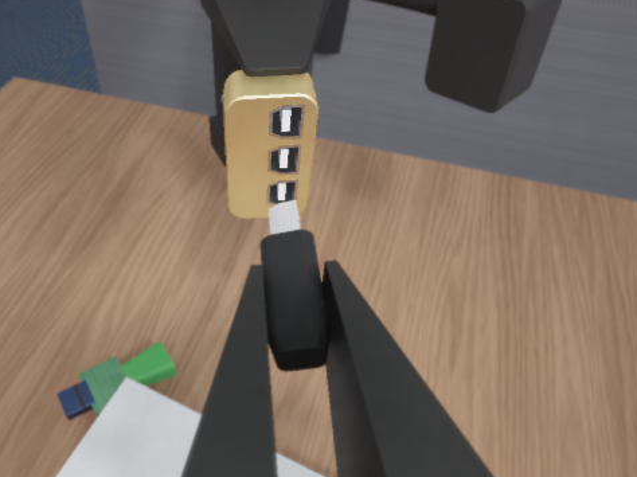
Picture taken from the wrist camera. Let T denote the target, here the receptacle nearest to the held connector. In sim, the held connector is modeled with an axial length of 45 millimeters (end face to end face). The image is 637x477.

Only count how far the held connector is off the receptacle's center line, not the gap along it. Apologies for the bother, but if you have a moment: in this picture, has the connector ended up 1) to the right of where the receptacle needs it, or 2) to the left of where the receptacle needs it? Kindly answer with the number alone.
2
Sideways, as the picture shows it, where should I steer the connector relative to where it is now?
Further right
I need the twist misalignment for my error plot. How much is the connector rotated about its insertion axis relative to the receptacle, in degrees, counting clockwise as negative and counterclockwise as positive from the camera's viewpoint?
11.6°
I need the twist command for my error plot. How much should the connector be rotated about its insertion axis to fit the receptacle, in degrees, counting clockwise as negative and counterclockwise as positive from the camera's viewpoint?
-11.6°
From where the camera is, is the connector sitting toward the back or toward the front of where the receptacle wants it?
front
